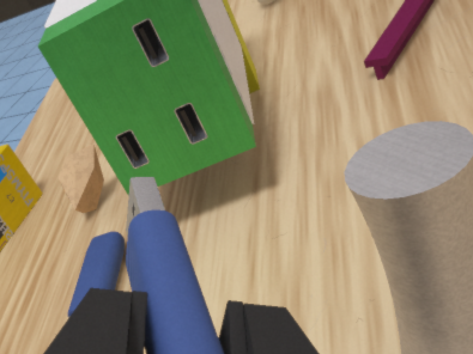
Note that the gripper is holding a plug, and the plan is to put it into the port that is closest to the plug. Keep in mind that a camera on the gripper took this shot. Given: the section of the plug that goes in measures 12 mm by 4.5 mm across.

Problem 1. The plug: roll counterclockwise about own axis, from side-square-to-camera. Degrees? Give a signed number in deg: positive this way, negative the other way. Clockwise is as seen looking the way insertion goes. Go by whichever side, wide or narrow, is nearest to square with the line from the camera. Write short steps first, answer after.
Across its tip, its midline runs from (127, 204) to (151, 204)
Square to the camera, that would run from (128, 207) to (151, 200)
So it's rolled about 18° clockwise
Answer: -18

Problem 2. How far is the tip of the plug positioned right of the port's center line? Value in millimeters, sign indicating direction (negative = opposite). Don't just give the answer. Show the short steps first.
Tip at (139, 204), port at (150, 43)
Gap along the axis ≈ 83.2 mm
Pushed straight in, it lands at (155, 40)
Its miss has a component of 4.6 px right
Scale that way ≈ 3.52 px/mm
Offset = 4.6 / 3.52 = 1.3 mm
Answer: 1.3

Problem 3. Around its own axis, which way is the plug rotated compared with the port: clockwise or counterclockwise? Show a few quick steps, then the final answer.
Across its tip, its midline runs from (127, 204) to (151, 204)
Matched to the port, that would run from (129, 209) to (150, 198)
So it's rolled about 32° clockwise
Answer: Clockwise

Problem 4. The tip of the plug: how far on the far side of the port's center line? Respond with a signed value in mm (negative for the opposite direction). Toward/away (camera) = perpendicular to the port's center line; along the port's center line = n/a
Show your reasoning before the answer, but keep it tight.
Tip at (139, 204), port at (150, 43)
Gap along the axis ≈ 83.2 mm
Pushed straight in, it lands at (155, 40)
Its miss has a component of 3.3 px toward the camera
Scale that way ≈ 3.52 px/mm
Offset = 3.3 / 3.52 = 0.9 mm
Answer: -0.9

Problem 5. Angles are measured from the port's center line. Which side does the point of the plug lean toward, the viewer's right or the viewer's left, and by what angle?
The viewer's left, 12°

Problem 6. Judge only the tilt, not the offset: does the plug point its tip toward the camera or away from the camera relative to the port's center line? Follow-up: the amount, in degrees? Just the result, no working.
Away, 1 degree
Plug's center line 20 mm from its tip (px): (158, 271)
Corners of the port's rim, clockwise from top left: (132, 27), (148, 19), (168, 58), (152, 66)
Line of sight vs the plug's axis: 35 degrees
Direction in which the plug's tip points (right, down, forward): [-0.13, -0.64, 0.76]
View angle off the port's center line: 21 degrees
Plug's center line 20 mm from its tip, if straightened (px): (132, 272)
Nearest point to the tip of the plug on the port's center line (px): (132, 207)
